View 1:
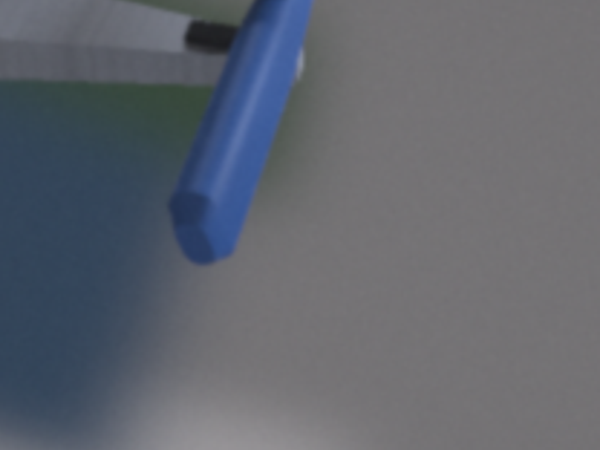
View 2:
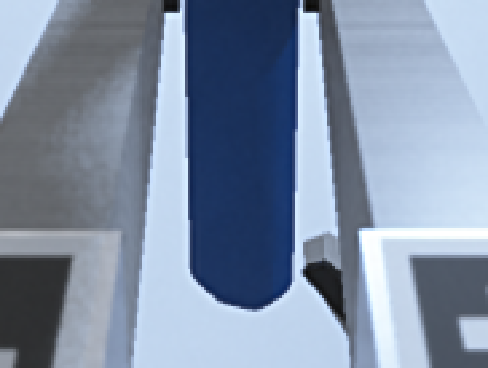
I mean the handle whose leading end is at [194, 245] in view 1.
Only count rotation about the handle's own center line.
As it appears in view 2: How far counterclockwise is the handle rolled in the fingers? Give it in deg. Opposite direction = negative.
-17
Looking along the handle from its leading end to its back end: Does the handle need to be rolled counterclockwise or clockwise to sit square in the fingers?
Clockwise
